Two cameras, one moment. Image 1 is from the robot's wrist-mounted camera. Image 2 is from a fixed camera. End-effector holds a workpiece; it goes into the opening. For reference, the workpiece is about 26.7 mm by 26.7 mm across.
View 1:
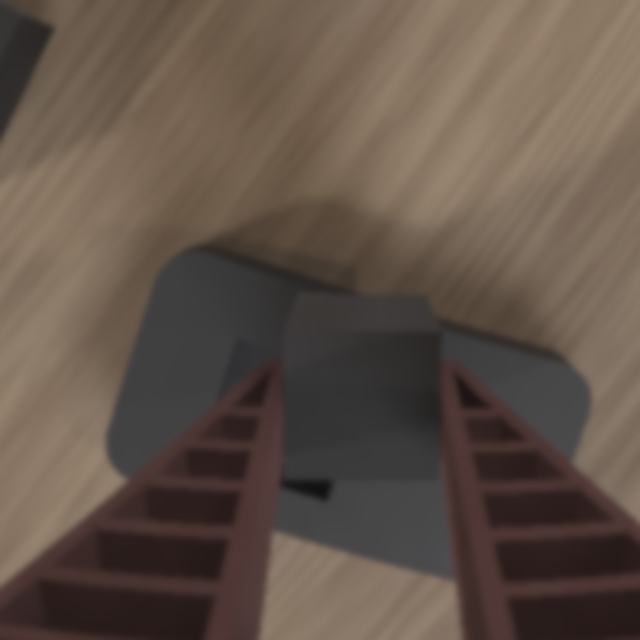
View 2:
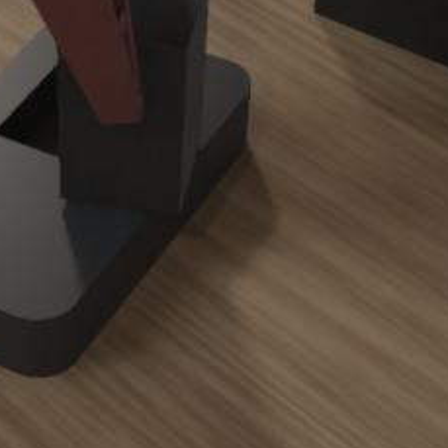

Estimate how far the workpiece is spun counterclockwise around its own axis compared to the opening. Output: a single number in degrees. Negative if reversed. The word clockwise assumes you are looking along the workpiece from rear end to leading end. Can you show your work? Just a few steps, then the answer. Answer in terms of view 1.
Across its leading end, its midline runs from (298, 354) to (426, 355)
Matched to the opening, that would run from (301, 335) to (422, 373)
So it's rolled about 18° counterclockwise
So: 18
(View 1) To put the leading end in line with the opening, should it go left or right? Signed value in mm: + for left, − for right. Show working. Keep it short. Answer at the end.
Leading end at (362, 355), opening at (282, 422)
Gap along the axis ≈ 1.5 mm
Pushed straight in, it lands at (362, 353)
Its miss has a component of 80.3 px right
Scale that way ≈ 4.73 px/mm
Offset = 80.3 / 4.73 = 17.0 mm
So: 17.0
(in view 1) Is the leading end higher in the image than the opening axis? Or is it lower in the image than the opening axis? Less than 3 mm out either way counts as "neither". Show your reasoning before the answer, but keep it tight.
Leading end at (362, 355), opening at (282, 422)
Gap along the axis ≈ 1.5 mm
Pushed straight in, it lands at (362, 353)
Its miss has a component of 69.4 px up in the image
Scale that way ≈ 4.47 px/mm
Offset = 69.4 / 4.47 = 15.5 mm
So: higher
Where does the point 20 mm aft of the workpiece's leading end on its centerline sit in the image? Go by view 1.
(362, 376)
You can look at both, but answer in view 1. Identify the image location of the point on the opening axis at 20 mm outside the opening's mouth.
(275, 448)
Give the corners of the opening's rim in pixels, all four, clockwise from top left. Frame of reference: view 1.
(237, 337), (370, 380), (327, 502), (196, 460)
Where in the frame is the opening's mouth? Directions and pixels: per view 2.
(79, 117)
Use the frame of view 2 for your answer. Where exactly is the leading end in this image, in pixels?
(131, 167)
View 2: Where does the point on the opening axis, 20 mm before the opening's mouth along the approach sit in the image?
(78, 47)
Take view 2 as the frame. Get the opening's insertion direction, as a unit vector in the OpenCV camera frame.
[0.06, 0.67, 0.74]
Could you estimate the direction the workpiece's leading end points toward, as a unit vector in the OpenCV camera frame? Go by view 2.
[0.06, 0.68, 0.73]
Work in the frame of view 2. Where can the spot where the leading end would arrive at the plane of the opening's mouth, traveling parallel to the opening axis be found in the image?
(131, 172)
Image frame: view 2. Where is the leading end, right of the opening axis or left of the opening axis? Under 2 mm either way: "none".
right
